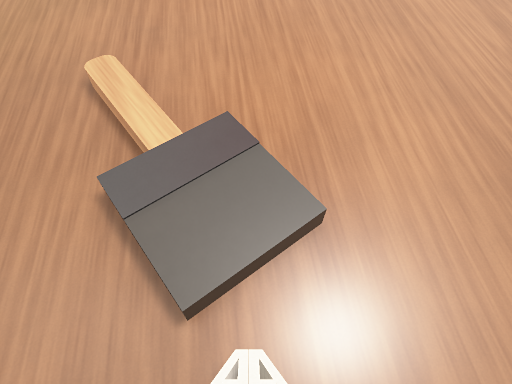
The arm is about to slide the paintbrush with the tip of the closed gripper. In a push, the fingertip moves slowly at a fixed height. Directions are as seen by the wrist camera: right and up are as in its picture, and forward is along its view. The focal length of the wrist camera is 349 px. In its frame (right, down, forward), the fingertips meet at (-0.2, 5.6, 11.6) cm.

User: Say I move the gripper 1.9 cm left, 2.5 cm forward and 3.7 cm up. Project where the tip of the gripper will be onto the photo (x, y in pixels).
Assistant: (202, 239)

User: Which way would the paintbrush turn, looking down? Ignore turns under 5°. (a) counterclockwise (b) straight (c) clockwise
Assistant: b
